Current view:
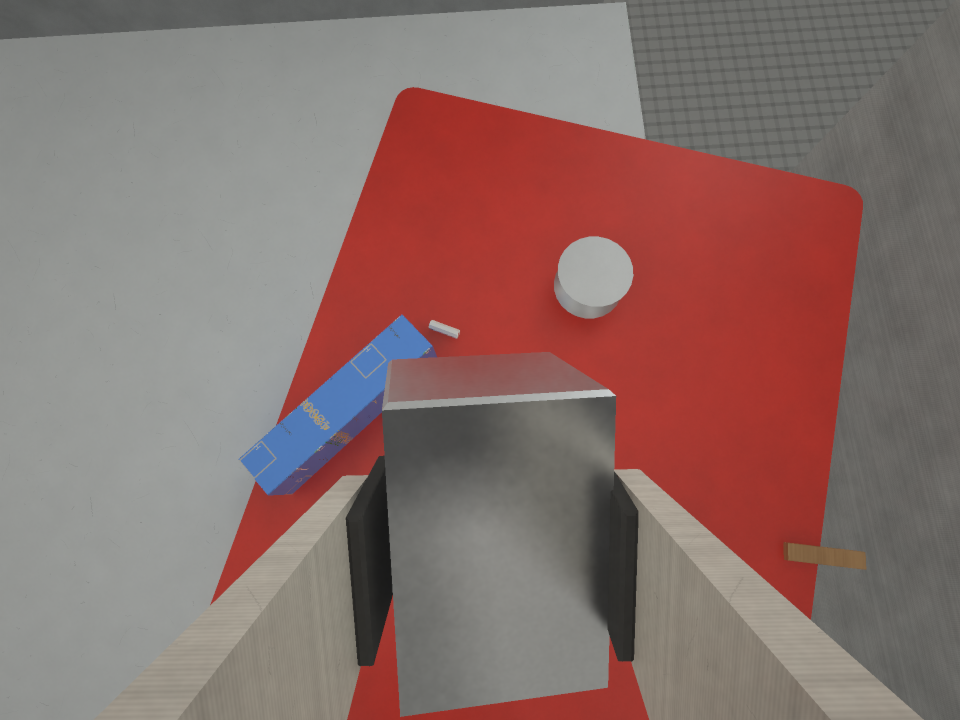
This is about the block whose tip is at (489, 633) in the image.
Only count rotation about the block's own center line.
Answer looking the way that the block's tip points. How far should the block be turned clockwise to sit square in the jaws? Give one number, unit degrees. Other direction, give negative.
+8.8

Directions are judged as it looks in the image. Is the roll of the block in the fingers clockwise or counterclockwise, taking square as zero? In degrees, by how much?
8.8° counterclockwise

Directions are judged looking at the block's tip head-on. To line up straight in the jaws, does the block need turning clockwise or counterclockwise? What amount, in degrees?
8.8° counterclockwise

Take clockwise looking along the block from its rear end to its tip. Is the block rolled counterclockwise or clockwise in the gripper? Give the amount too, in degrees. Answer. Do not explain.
8.8° counterclockwise
